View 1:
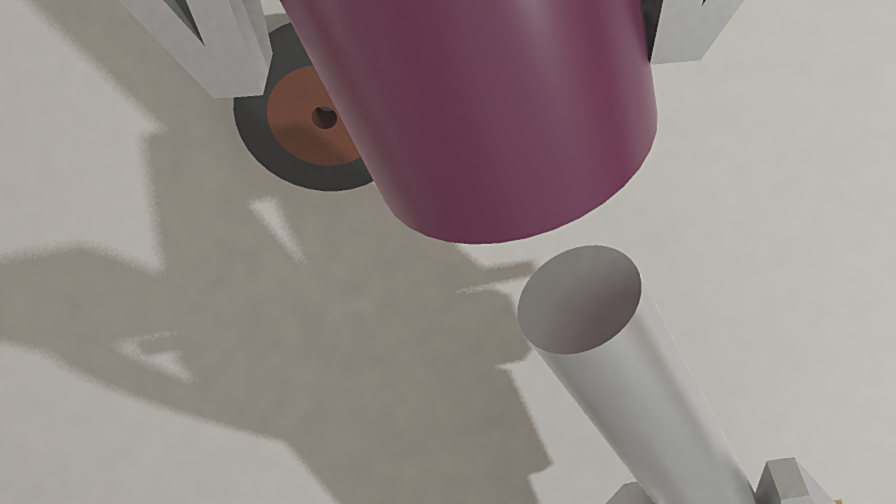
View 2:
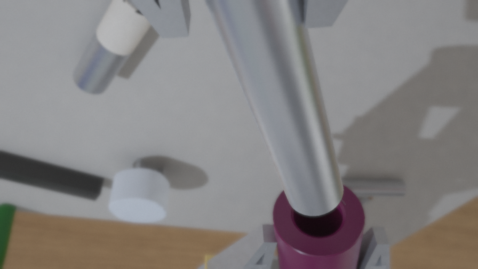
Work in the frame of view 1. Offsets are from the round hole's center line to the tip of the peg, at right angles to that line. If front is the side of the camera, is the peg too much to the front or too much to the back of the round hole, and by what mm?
Too much to the front, 5.4 mm.

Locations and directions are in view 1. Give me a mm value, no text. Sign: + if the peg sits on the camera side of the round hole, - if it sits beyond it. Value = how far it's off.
5.4

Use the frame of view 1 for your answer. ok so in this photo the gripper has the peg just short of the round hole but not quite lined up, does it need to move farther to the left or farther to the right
farther to the left

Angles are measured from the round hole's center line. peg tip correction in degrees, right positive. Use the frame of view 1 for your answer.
10
